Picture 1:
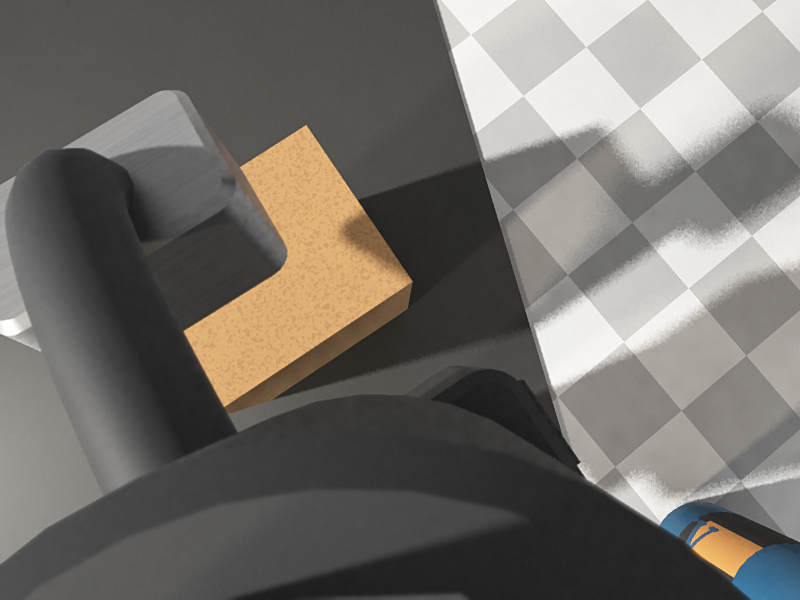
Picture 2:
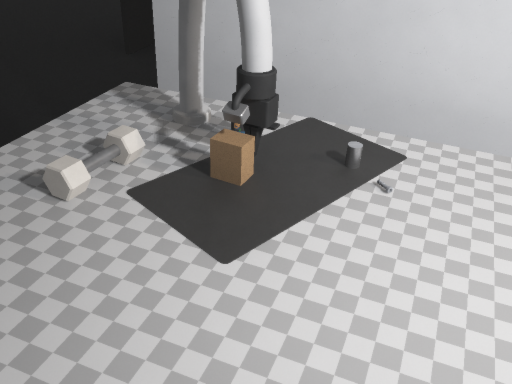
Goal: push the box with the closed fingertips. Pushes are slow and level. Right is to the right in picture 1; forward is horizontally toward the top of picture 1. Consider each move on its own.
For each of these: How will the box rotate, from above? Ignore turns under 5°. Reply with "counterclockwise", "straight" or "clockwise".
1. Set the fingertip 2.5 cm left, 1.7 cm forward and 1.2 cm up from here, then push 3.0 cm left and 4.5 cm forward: clockwise
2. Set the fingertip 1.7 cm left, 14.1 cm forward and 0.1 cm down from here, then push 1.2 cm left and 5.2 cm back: clockwise
